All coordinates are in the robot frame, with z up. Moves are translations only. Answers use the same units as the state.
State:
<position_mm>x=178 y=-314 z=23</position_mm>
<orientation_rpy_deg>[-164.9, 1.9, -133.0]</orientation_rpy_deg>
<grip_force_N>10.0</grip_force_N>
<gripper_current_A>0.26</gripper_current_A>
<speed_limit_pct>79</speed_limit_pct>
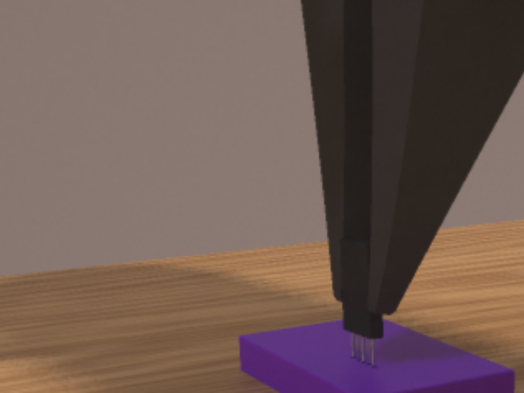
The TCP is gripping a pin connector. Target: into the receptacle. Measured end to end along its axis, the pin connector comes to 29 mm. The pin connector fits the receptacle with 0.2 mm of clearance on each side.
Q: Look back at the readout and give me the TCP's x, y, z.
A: x=178 y=-314 z=23

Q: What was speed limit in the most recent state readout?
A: 79%
